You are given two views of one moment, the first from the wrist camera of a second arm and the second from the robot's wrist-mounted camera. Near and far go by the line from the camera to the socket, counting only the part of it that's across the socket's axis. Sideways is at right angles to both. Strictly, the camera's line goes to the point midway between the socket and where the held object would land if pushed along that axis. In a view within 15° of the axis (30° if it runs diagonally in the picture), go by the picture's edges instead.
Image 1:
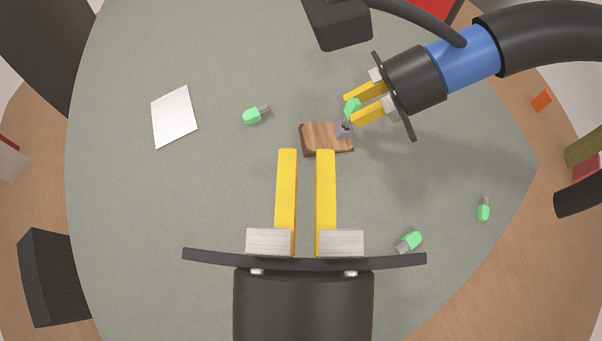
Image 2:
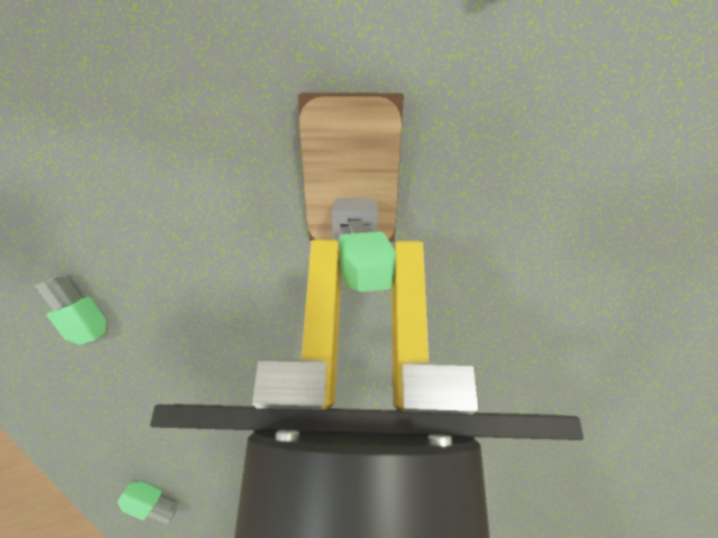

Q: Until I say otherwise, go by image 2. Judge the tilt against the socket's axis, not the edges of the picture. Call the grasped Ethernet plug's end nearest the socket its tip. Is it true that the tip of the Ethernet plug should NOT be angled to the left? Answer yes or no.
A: yes
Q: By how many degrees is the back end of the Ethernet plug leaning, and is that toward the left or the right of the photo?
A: 12°, toward the right.
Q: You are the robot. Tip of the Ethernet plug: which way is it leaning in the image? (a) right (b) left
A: b
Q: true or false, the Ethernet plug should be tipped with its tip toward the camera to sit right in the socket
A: true
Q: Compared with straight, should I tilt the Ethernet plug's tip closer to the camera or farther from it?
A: Closer to the camera.
